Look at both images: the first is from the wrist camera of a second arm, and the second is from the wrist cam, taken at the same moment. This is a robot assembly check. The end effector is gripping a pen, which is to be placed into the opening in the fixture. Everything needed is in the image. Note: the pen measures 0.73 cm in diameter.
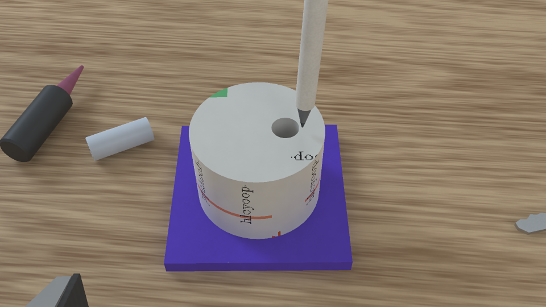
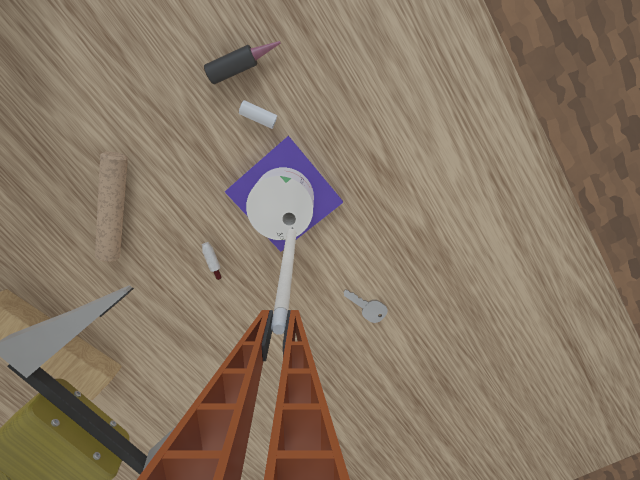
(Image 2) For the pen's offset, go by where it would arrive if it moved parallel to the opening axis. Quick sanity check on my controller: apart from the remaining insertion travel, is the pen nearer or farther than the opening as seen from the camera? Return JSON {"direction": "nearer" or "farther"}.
{"direction": "farther"}
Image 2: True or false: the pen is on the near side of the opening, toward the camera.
False
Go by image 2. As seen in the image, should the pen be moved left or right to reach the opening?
Left
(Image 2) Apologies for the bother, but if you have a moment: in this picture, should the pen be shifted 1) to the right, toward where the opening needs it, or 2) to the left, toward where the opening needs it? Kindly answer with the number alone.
2
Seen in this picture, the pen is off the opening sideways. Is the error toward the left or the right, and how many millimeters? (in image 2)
Toward the right, 4.0 mm
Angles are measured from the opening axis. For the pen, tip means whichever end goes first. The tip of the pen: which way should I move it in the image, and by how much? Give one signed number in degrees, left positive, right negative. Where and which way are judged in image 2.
-2°
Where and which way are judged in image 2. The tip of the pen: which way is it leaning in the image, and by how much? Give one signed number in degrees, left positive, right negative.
2°
